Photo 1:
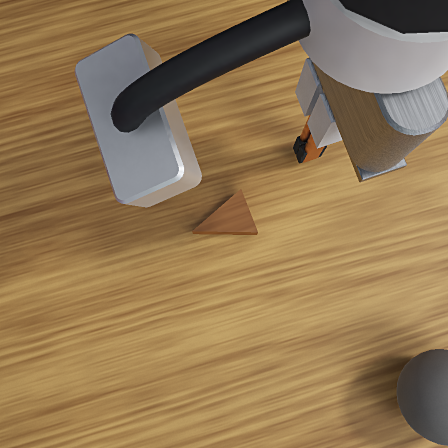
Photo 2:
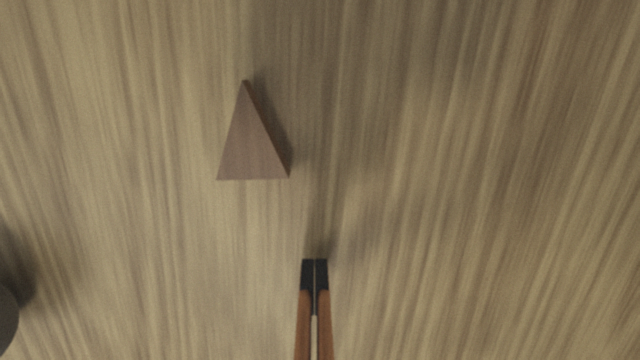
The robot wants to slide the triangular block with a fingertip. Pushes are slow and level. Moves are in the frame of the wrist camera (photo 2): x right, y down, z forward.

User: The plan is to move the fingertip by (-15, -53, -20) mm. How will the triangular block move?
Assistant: It slides, and turns counterclockwise by about 15° (seen from above).

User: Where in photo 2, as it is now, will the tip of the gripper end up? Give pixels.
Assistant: (281, 170)

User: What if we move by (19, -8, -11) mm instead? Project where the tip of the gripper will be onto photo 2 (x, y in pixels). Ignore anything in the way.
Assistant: (353, 262)

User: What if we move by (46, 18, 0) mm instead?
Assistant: (401, 305)

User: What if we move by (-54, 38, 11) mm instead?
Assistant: (218, 332)
